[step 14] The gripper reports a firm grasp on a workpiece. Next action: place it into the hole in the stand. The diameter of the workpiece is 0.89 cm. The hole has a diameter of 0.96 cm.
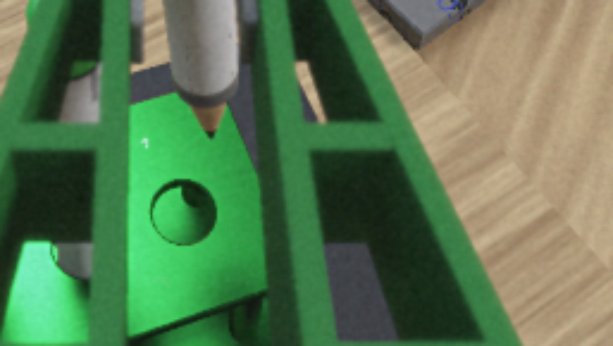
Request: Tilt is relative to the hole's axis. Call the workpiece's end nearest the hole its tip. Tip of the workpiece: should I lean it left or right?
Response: Left.
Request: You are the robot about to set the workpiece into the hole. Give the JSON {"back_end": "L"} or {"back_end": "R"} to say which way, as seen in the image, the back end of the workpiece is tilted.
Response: {"back_end": "L"}
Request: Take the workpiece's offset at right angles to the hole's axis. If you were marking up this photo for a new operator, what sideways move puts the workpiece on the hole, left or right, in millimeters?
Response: Left, 3.5 mm
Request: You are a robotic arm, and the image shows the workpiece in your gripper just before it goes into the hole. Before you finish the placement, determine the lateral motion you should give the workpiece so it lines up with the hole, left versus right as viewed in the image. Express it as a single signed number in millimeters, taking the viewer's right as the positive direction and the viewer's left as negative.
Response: -3.5 mm
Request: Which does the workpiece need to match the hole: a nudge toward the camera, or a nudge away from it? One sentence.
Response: It needs a nudge toward the camera.
